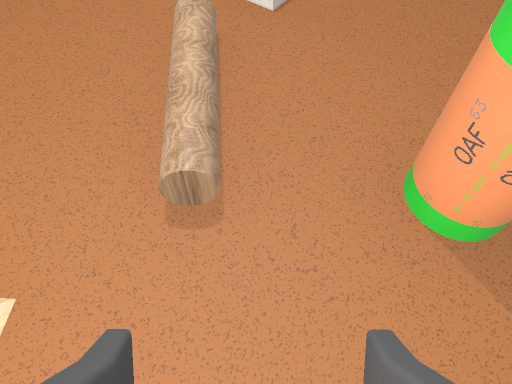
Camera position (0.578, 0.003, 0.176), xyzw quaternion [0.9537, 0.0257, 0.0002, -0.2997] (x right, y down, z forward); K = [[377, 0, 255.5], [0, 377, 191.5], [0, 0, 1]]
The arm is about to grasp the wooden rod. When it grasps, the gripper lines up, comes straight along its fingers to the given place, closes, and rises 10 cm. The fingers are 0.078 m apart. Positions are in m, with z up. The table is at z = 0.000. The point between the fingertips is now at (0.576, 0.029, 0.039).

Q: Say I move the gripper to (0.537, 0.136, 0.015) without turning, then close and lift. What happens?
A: It's held firmly, and lifts cleanly.

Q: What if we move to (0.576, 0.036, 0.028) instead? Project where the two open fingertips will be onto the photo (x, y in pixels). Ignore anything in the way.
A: (144, 347) and (355, 347)

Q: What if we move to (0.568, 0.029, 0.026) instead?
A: (118, 366) and (331, 366)

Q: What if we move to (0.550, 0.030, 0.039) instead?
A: (55, 355) and (286, 355)

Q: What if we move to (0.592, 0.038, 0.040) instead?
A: (183, 333) and (408, 334)

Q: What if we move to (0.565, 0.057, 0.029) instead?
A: (127, 290) and (322, 290)
